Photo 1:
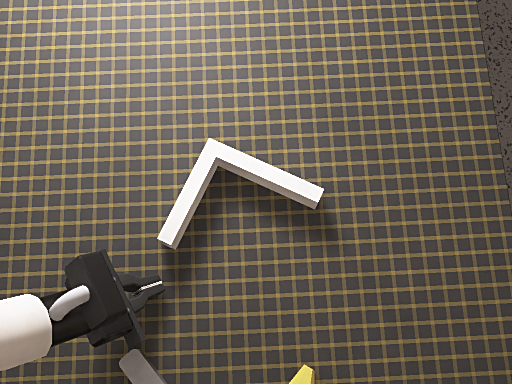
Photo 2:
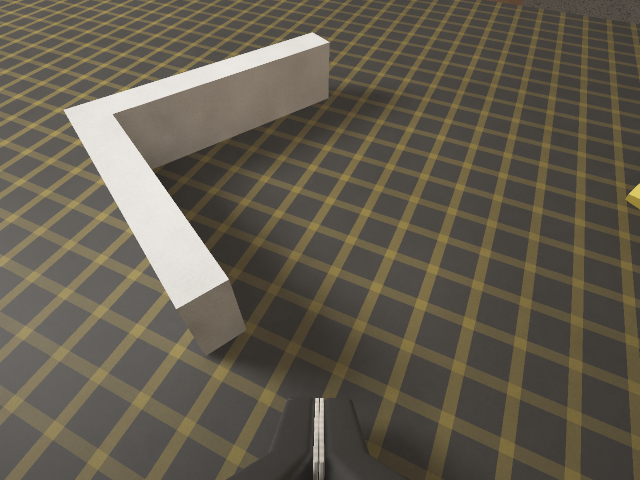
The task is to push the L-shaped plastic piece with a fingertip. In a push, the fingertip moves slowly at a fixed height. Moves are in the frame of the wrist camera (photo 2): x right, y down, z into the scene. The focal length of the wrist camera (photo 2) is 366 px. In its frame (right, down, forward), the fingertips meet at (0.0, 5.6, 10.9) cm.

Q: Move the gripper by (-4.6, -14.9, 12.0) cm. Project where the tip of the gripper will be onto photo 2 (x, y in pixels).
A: (246, 90)

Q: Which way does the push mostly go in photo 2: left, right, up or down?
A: up

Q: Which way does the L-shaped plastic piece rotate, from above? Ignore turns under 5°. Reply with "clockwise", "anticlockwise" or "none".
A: anticlockwise
